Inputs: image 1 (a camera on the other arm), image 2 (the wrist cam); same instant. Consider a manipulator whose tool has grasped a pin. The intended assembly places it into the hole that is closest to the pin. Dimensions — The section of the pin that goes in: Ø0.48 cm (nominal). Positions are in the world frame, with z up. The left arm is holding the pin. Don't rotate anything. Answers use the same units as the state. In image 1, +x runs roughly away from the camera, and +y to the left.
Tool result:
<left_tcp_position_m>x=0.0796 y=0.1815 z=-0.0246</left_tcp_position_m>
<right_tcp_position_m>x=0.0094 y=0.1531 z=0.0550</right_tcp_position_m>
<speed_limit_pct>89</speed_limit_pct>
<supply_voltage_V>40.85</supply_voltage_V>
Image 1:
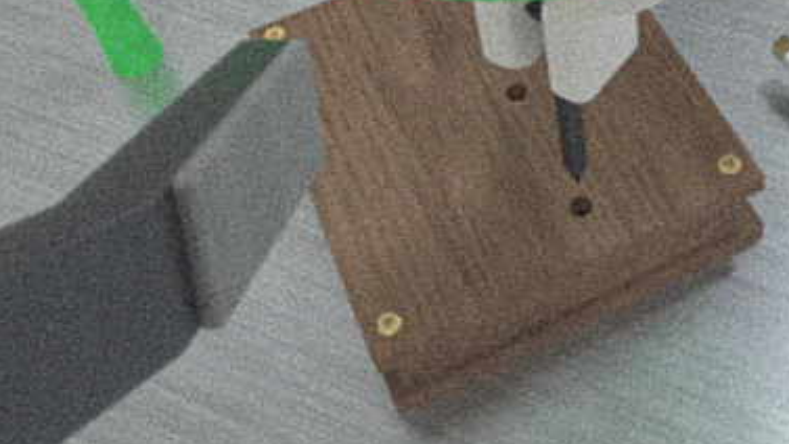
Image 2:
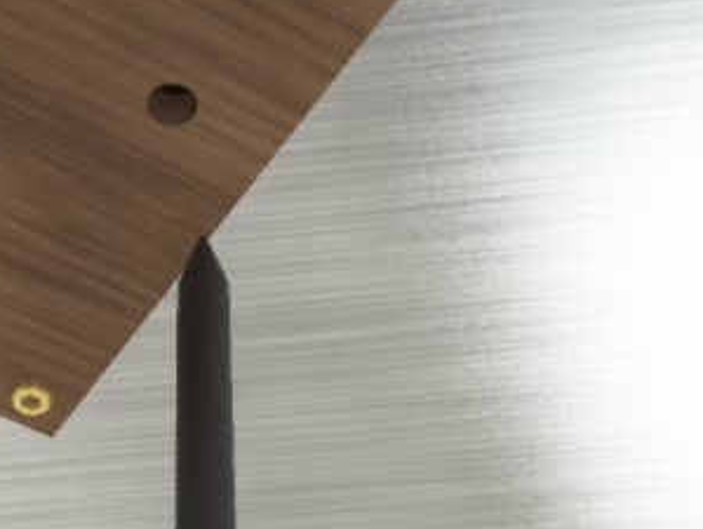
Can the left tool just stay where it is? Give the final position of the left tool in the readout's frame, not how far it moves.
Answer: x=0.0796 y=0.1815 z=-0.0246
